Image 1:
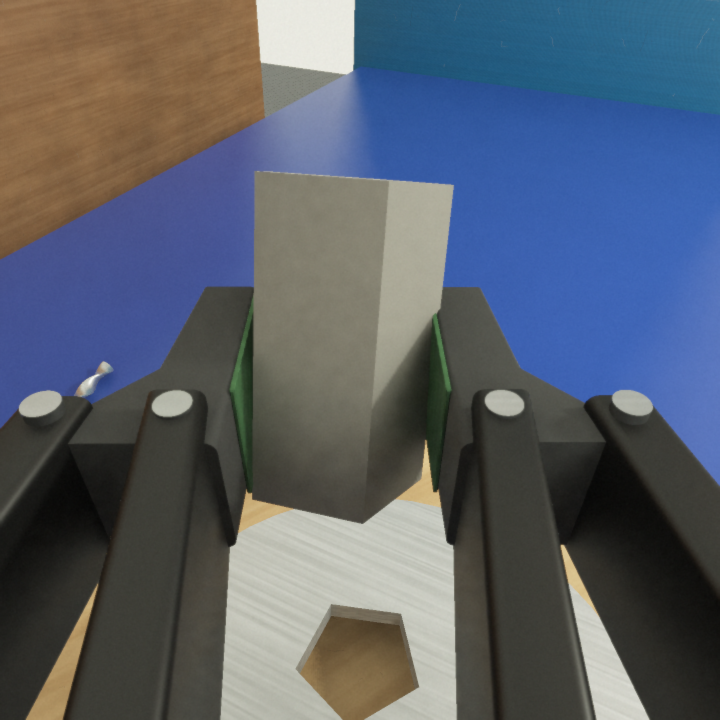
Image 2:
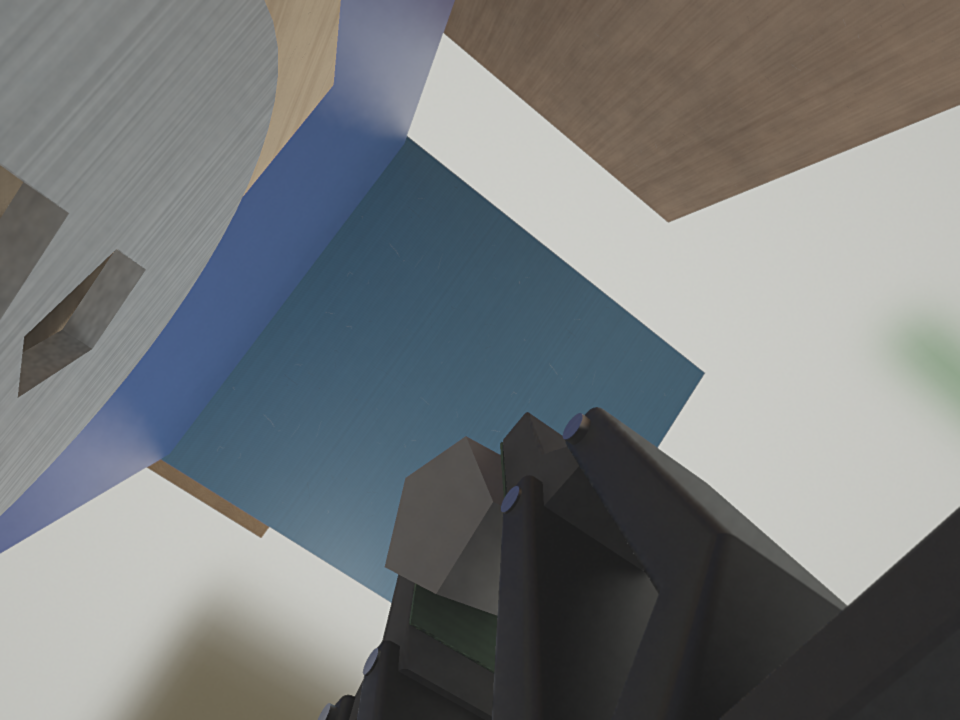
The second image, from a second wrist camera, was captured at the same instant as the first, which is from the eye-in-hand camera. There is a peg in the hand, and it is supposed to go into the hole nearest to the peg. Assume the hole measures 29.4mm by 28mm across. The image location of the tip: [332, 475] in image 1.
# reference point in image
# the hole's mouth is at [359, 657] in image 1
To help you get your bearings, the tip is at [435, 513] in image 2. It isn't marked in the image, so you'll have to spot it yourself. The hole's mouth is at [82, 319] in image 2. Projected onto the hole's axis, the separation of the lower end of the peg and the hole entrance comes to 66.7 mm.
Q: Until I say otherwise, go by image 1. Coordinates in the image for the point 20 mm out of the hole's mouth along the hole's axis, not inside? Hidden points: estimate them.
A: [361, 615]

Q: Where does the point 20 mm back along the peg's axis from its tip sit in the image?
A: [339, 361]

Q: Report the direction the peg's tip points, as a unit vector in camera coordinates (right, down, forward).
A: [-0.07, 0.95, 0.32]

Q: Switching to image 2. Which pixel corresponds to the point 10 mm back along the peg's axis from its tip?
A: [475, 530]

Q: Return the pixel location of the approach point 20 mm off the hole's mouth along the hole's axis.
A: [190, 390]

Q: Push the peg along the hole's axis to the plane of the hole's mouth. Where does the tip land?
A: [100, 289]

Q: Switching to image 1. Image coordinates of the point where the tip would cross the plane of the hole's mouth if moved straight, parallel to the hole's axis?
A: [333, 657]

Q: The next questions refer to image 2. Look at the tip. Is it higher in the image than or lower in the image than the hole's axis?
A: Higher

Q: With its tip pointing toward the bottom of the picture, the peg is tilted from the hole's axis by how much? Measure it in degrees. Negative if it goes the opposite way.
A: 8.3

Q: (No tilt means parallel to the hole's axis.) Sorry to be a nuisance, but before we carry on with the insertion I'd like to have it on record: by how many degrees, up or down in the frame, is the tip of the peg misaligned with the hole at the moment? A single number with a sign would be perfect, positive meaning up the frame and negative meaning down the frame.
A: -8.3°

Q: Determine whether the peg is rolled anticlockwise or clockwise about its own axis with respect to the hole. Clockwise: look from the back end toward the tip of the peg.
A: Anticlockwise

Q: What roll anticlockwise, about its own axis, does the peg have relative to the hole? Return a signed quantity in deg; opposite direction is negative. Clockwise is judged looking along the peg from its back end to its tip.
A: 26.1

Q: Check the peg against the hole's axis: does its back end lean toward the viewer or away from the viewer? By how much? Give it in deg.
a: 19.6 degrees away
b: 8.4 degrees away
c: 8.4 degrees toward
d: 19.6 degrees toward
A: a

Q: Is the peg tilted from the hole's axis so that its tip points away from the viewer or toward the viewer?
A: Toward

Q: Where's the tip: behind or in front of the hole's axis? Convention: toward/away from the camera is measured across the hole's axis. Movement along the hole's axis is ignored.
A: In front
